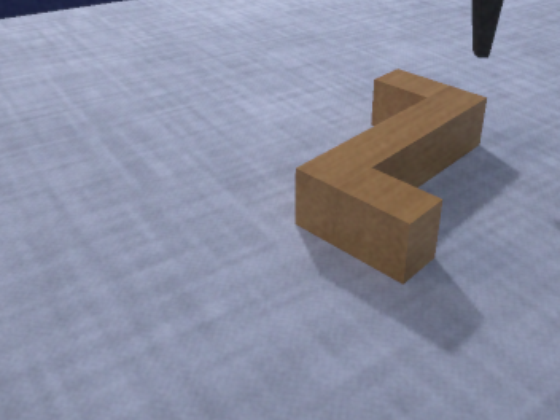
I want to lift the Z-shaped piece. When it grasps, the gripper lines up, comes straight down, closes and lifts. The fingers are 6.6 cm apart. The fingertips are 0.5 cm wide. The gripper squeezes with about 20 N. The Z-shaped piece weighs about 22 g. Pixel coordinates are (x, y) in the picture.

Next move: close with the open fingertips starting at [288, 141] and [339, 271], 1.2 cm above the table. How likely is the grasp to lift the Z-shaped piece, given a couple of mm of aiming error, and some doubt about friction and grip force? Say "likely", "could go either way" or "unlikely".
unlikely
